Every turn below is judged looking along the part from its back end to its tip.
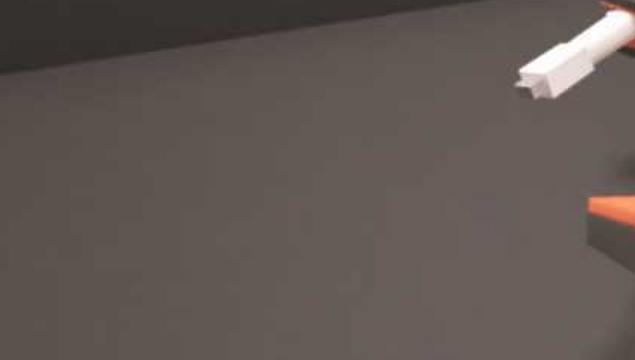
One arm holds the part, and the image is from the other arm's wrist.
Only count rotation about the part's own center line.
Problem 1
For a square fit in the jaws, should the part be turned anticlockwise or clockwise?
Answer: Anticlockwise
